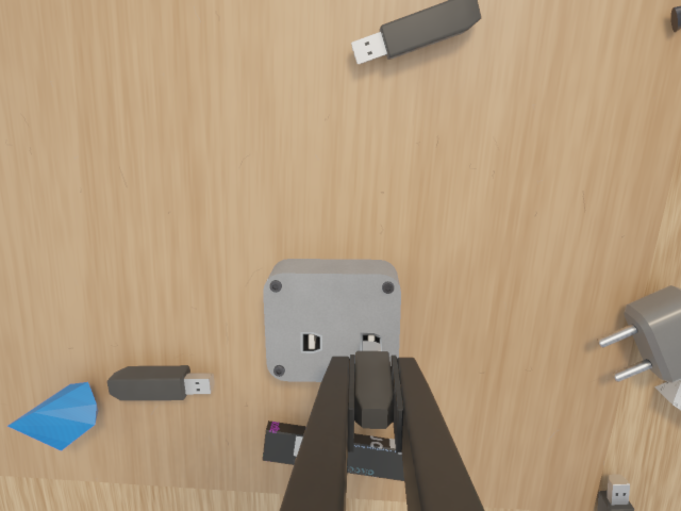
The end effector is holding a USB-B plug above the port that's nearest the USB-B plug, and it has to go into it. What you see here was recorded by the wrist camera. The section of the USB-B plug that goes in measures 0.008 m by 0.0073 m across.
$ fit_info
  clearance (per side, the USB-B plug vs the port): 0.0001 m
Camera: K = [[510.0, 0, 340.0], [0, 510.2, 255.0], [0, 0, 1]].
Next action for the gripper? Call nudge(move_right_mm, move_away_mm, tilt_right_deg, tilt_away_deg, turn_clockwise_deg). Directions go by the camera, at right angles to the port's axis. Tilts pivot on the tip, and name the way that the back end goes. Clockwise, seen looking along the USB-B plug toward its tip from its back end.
nudge(0.0, -0.1, 0, 0, 0)
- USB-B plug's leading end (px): (371, 349)
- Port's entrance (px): (371, 343)
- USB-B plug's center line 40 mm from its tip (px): (373, 404)
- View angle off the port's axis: 27 degrees
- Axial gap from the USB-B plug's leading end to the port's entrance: 5.2 mm
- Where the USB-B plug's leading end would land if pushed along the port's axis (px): (371, 343)
